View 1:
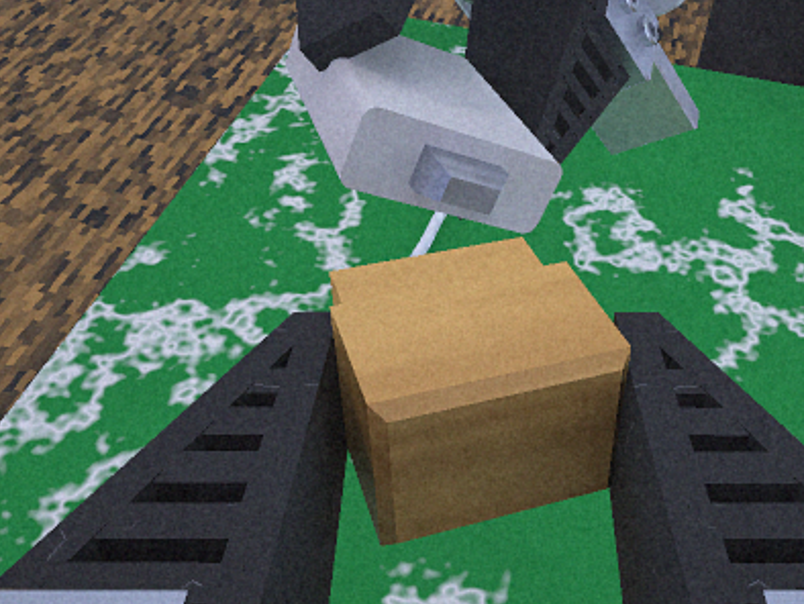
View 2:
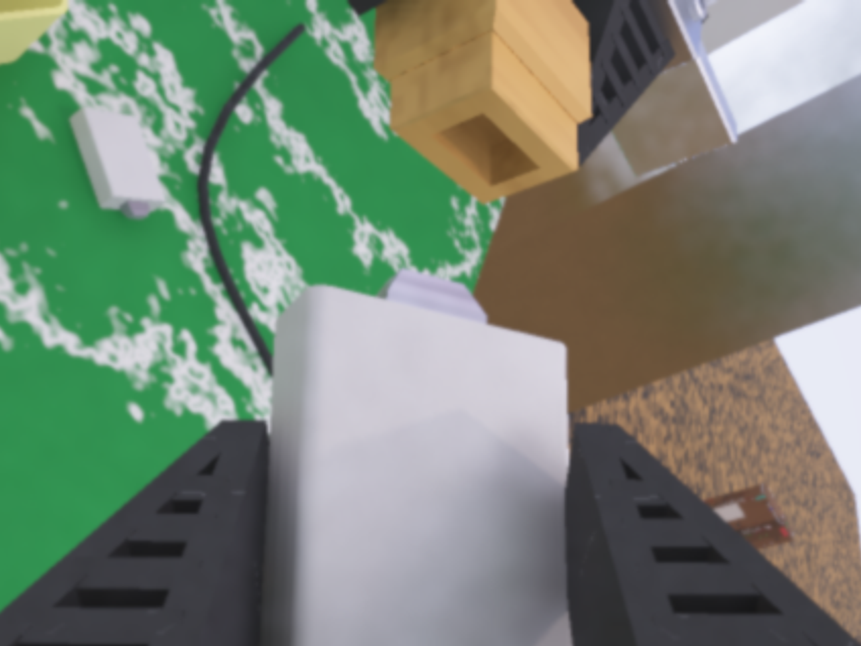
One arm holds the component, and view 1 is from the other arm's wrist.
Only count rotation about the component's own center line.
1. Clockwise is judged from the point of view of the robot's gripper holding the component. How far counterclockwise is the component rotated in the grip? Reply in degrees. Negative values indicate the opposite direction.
-28.5
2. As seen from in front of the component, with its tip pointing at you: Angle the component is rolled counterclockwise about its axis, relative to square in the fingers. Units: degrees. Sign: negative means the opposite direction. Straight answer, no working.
28.5
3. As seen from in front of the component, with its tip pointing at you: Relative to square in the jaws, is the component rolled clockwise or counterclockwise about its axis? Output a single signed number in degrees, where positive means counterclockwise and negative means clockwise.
28.5
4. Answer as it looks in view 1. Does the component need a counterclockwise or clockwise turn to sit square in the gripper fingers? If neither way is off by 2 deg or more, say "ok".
clockwise
